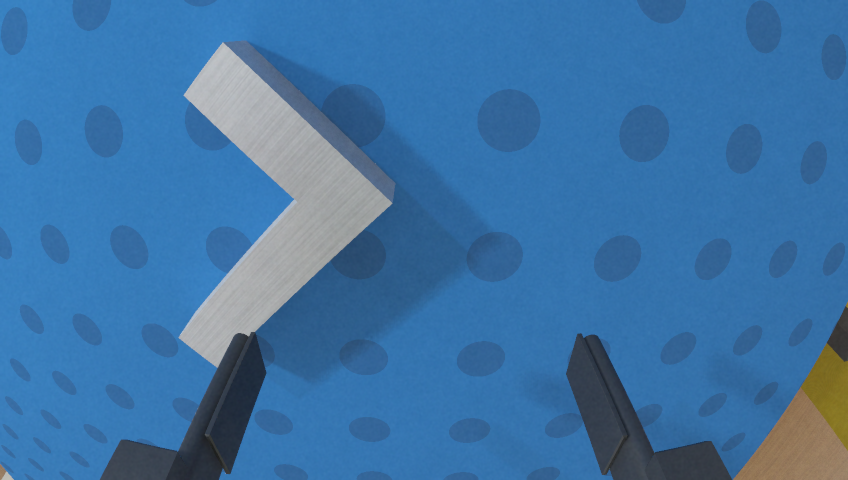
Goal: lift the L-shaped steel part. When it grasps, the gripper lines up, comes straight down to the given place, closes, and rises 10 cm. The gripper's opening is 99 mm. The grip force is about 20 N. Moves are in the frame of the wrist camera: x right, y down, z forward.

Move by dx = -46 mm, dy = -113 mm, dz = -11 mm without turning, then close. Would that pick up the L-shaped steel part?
No.
